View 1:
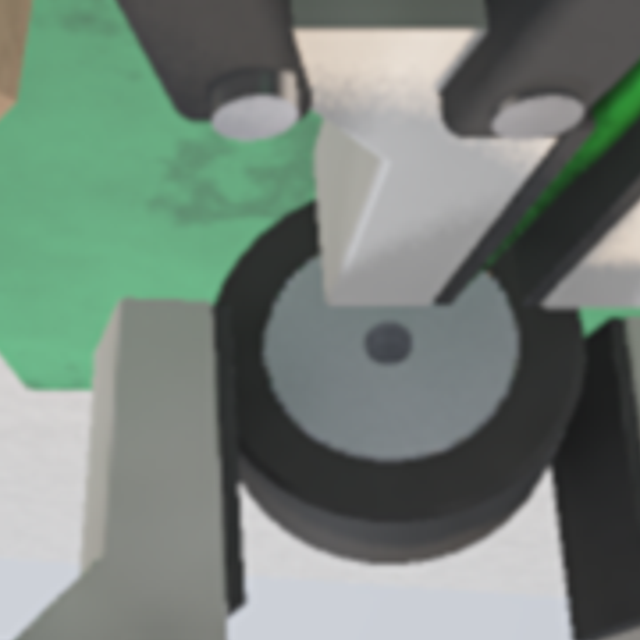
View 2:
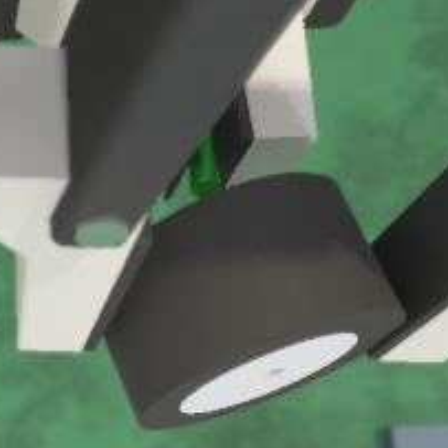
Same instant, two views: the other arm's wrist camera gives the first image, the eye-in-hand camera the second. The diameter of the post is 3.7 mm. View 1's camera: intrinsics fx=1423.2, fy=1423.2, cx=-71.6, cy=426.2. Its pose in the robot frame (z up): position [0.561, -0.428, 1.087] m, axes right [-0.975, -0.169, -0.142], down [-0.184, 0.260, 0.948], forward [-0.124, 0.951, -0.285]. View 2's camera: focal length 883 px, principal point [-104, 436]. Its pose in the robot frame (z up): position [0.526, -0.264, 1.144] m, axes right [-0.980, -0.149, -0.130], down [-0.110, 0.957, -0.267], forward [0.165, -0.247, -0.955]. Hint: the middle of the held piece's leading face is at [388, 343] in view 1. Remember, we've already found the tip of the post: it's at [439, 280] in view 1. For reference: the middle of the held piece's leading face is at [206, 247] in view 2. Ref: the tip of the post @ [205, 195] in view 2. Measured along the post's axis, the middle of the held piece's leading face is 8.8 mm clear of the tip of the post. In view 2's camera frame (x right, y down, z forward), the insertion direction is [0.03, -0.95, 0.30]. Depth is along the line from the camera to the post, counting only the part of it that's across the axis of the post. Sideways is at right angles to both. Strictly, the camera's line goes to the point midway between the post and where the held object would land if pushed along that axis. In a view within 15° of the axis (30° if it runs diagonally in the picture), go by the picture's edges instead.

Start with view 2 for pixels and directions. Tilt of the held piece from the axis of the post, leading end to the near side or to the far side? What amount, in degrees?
7.6° to the near side
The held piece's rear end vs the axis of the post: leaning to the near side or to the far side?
far side
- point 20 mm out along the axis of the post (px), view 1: [355, 368]
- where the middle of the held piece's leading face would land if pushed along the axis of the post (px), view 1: [428, 302]
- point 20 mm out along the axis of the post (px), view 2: [217, 337]
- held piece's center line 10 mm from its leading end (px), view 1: [386, 381]
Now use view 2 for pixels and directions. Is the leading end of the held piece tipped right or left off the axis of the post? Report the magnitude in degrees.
17.6° left
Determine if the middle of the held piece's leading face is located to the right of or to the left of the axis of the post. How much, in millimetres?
0.4 mm left
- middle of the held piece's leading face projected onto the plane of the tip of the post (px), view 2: [202, 186]
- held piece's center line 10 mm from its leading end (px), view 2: [239, 317]
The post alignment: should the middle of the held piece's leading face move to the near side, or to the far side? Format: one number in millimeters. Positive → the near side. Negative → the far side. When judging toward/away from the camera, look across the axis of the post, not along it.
-2.2
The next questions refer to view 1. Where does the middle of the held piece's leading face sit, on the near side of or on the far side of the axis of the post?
near side
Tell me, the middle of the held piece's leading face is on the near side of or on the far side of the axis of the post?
near side
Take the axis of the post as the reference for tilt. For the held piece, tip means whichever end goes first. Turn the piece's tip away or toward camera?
away
